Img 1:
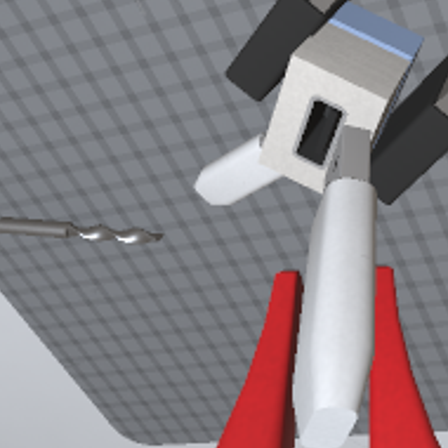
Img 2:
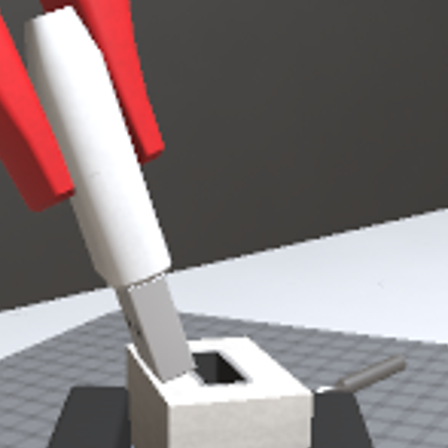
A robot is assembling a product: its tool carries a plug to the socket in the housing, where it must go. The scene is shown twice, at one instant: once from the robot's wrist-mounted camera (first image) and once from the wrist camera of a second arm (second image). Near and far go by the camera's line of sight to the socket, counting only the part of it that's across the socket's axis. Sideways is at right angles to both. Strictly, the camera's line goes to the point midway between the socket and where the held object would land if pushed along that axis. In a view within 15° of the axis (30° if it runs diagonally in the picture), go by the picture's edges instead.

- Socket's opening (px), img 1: [318, 133]
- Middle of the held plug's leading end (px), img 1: [347, 152]
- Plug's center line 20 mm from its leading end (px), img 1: [340, 255]
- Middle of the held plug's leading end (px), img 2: [166, 363]
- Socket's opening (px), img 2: [212, 367]
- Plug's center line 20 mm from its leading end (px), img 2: [111, 206]
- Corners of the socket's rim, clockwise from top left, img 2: [179, 354], [217, 351], [248, 382], [206, 385]
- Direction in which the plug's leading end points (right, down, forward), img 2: [0.30, 0.92, 0.26]
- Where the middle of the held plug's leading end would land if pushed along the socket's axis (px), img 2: [166, 370]
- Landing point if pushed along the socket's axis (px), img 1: [349, 149]
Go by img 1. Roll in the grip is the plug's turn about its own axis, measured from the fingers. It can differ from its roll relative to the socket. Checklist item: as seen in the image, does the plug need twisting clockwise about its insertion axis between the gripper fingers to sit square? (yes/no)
No
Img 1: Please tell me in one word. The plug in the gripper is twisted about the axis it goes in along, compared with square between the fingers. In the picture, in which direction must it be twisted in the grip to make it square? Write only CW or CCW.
CCW
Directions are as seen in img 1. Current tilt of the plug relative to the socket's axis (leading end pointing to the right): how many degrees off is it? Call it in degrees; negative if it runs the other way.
-19
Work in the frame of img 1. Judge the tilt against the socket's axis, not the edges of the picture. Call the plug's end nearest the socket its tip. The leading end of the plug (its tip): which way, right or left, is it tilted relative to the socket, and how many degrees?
Left, 19°
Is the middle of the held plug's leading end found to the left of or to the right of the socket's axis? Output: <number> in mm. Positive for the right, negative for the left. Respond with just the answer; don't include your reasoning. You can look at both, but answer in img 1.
5.6
